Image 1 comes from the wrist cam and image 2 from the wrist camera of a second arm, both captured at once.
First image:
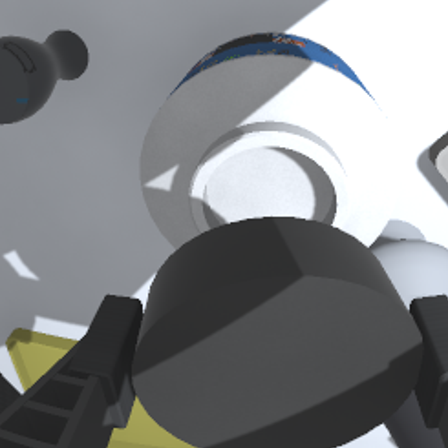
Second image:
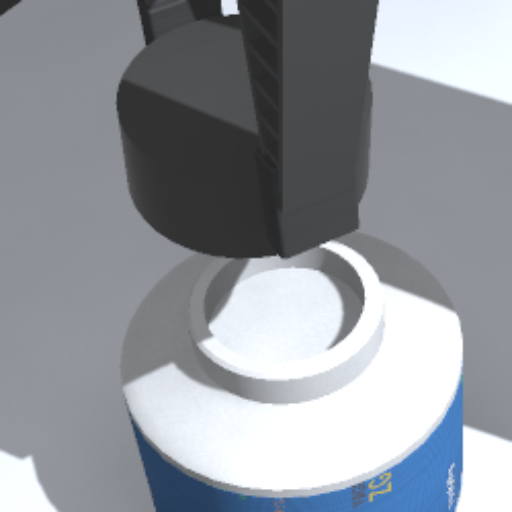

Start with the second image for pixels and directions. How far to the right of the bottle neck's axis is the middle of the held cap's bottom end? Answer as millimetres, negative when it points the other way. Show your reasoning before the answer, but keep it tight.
Leading end at [247, 167], bottle neck at [283, 299]
Gap along the axis ≈ 45.5 mm
Pushed straight on, it lands at [268, 308]
Its miss has a component of 16.7 px left
Scale that way ≈ 4.1 px/mm
Offset = 16.7 / 4.1 = 4.1 mm
Final answer: -4.1

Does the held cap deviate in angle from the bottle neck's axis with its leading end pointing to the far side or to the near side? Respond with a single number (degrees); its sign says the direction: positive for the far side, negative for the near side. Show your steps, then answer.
Leading end at [247, 167]
20 mm back along its center line: [244, 99]
If it were straight, that would be at [237, 96]
The difference has a component of 4.5 px to the near side
At about 2.91 px/mm, that's 4.5 / 2.91 = 1.5 mm
Its rear end leans asin(1.5 / 20) = 4° that way, so its leading end points to the far side
Final answer: 4

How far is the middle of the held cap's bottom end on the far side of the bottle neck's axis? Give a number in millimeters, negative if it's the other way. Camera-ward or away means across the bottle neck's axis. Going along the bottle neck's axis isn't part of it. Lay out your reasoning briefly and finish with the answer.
The second image: leading end at [247, 167], bottle neck at [283, 299]
The first image: leading end at [270, 316], bottle neck at [269, 206]
Let g be the gap along the axis, d the offset away from the second image's camera, and s the offset to the right in the second image
s ≈ -4.1 mm
In the second image it looks 29.4 mm out along the axis: 0.68 g + 0.73 d + 0.01 s = 29.4
In the first image it looks 0.9 mm across the axis (right is positive): -0.95 d + 0.32 s = 0.9
Solving: g = 45.8 mm, d = -2.3 mm
Final answer: -2.3

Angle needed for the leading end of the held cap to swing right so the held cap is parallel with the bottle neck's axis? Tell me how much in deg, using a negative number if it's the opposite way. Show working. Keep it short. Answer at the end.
Leading end at [247, 167]
20 mm back along its center line: [244, 99]
If it were straight, that would be at [237, 96]
The difference has a component of 6.7 px right
At about 4.79 px/mm, that's 6.7 / 4.79 = 1.4 mm
Its rear end leans asin(1.4 / 20) = 4° that way, so its leading end points left
Final answer: 4
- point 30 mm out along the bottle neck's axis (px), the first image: [268, 262]
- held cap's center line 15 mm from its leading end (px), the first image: [277, 361]
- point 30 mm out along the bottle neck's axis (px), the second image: [272, 209]
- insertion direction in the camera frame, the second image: [0.10, 0.76, 0.64]
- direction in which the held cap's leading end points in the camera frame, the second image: [0.02, 0.72, 0.69]
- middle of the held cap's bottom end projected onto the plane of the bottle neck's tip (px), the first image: [272, 219]

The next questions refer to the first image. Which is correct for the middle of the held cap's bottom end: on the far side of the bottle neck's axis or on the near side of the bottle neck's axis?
far side

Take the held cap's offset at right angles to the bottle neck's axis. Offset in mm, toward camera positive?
-4.6 mm
